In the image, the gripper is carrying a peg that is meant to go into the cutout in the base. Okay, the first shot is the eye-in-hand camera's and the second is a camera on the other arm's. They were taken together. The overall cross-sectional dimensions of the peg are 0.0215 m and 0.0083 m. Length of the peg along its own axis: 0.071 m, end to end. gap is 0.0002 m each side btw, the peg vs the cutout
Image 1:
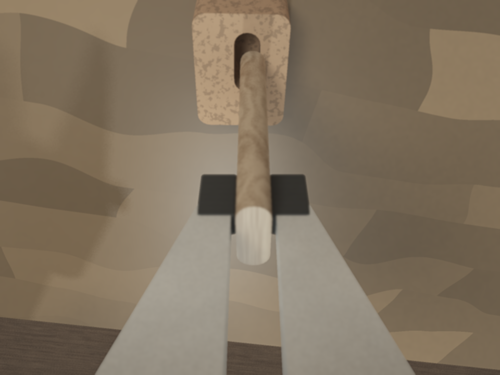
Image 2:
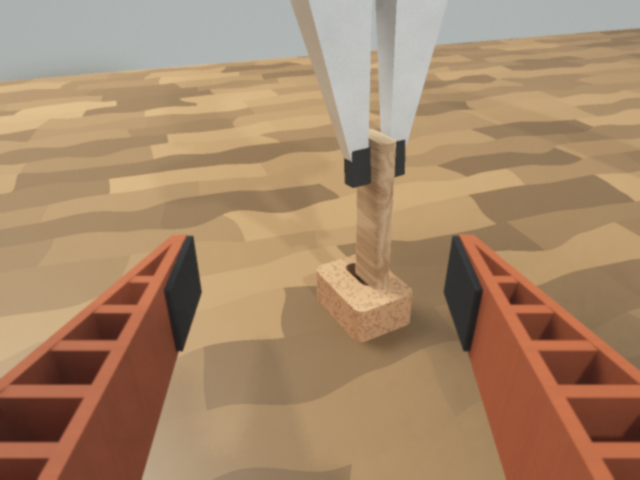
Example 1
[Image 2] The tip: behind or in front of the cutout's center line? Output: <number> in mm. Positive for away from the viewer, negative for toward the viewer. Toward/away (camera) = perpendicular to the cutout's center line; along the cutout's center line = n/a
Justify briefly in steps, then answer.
Image 2: tip at (371,278), cutout at (361,274)
Image 1: tip at (252,79), cutout at (246,63)
Let g be the gap along the axis, d the offset away from image 2's camera, and s the offset to the right in image 2
s ≈ 5.1 mm
In image 2 it looks -2.1 mm out along the axis: 0.83 g + 0.56 d - 0.01 s = -2.1
In image 1 it looks 5.3 mm out along the axis: 0.49 g - 0.72 d + 0.49 s = 5.3
Solving: g = 0.1 mm, d = -3.8 mm
So: -3.8
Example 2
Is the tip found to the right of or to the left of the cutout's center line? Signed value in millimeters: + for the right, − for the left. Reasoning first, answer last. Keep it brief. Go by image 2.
Tip at (371,278), cutout at (361,274)
Gap along the axis ≈ 0.1 mm
Pushed straight in, it lands at (371,278)
Its miss has a component of 10.5 px to the right
Scale that way ≈ 2.07 px/mm
Offset = 10.5 / 2.07 = 5.1 mm
So: 5.1
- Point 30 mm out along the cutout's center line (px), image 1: (246,115)
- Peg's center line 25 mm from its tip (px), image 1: (252,122)
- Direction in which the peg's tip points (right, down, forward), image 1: [0.00, -0.69, 0.72]
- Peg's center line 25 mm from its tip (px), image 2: (373,233)
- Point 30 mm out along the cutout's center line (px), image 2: (362,219)
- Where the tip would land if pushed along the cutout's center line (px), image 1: (252,79)
